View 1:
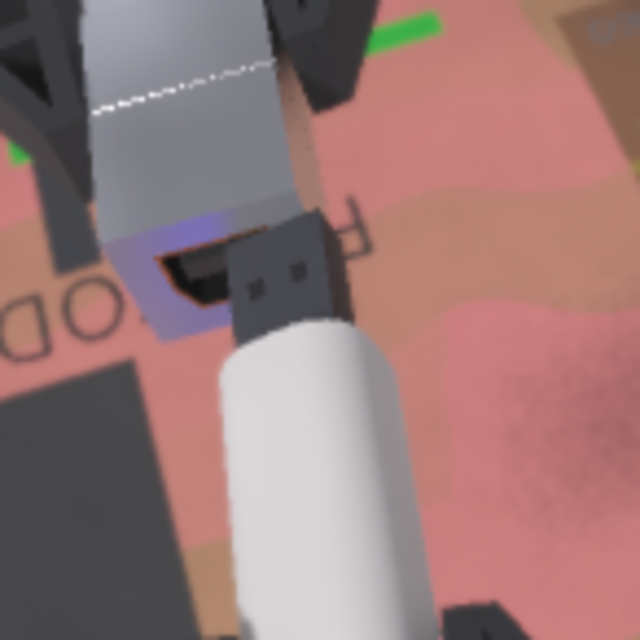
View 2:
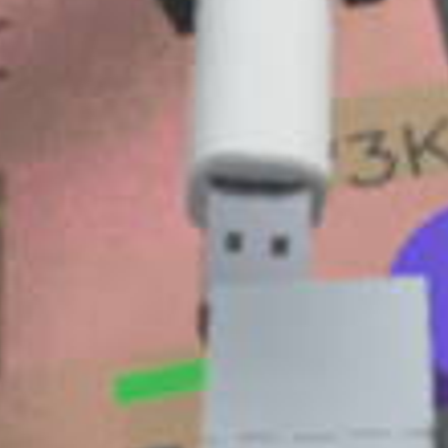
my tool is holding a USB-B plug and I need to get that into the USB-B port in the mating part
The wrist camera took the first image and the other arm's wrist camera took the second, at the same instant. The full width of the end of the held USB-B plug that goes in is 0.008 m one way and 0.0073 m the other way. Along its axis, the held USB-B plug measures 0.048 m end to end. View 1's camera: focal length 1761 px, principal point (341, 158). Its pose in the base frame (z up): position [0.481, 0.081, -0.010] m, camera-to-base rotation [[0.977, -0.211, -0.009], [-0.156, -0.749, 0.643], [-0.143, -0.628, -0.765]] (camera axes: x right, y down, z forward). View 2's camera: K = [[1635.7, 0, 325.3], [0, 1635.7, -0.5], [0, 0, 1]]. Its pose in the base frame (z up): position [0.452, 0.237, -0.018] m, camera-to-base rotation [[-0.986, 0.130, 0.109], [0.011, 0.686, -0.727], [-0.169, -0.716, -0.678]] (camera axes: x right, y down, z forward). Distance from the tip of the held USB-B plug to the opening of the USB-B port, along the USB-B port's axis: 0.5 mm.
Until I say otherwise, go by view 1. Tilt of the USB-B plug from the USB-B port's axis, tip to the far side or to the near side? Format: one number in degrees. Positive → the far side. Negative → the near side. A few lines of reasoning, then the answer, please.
If it were straight, the USB-B plug would be seen about 54° from end-on
It's seen about 48° from end-on
Its tail end leans 54 - 48 = 6° to the near side, so its tip points to the far side
Final answer: 6
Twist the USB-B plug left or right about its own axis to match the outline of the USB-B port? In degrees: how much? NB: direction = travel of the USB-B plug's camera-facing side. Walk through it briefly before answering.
Across its tip, its midline runs from (247, 271) to (338, 233)
Matched to the USB-B port, that would run from (243, 265) to (342, 239)
So it's rolled about 11° left
Final answer: right, 11°
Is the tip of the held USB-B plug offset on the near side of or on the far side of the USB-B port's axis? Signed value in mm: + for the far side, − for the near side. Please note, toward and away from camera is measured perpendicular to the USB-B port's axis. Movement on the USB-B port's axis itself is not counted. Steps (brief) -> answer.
View 1: tip at (292, 252), USB-B port at (225, 270)
View 2: tip at (249, 334), USB-B port at (325, 342)
Let g be the gap along the axis, d the offset away from view 1's camera, and s the offset to the right in view 1
s ≈ 5.4 mm
In view 1 it looks -0.7 mm out along the axis: 0.81 g + 0.58 d - 0.01 s = -0.7
In view 2 it looks 0.6 mm out along the axis: 0.81 g - 0.57 d - 0.15 s = 0.6
Solving: g = 0.5 mm, d = -1.8 mm
Final answer: -1.8
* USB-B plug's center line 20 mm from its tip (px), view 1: (319, 464)
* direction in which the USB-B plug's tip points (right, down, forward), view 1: [-0.11, -0.70, 0.71]
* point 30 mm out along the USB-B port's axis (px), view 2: (325, 66)
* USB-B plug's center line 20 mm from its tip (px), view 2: (258, 123)
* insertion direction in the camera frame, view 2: [0.00, 0.67, -0.74]
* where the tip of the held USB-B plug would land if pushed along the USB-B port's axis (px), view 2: (249, 340)
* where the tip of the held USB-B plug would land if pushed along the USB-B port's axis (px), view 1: (291, 246)
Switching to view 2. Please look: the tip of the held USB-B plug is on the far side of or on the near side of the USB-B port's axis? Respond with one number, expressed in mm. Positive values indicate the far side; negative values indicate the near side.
-0.1
